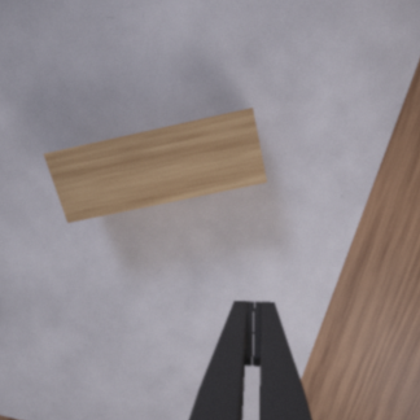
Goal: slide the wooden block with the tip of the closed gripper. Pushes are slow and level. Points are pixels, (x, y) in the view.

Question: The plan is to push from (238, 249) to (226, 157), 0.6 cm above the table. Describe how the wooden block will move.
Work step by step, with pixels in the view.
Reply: In the view, it goes mostly up.
The center of mass is at (164, 167). Projected to the push's height, it's at (169, 166).
The push's line passes right of the center of mass.
Pushing up, right of the center of mass, turns it counterclockwise.
Answer: It slides, and turns counterclockwise by about 15° (seen from above).
